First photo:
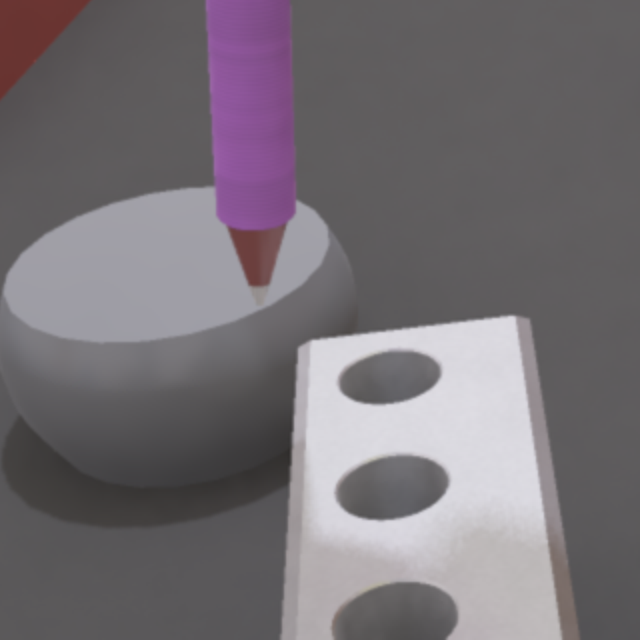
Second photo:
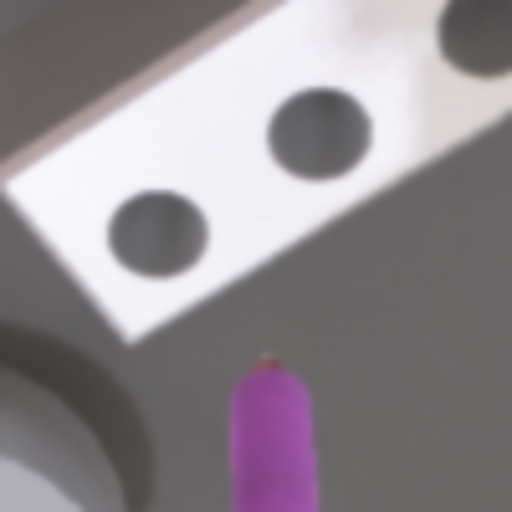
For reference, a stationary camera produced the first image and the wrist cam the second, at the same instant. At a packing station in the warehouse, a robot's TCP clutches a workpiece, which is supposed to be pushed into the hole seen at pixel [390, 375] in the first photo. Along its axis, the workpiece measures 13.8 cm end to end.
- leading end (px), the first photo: (259,304)
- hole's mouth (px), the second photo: (158,235)
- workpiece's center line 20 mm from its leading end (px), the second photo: (271,440)
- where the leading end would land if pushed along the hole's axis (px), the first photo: (278,416)
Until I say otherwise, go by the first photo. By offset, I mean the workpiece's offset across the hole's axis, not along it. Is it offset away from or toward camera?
Toward
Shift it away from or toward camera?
Away
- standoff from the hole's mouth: 15.0 mm
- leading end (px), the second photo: (267,355)
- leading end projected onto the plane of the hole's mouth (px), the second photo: (260,288)
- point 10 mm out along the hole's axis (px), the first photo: (380,302)
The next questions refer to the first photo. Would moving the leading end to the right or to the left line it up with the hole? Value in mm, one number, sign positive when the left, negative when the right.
-13.4
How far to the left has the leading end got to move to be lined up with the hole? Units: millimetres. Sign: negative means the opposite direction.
-13.4
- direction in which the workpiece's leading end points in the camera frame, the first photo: [-0.06, 0.91, 0.42]
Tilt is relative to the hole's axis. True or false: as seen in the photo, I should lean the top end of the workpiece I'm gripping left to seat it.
True
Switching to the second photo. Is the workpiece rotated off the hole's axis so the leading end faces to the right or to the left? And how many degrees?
2 deg right
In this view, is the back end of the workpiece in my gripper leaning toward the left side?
Yes
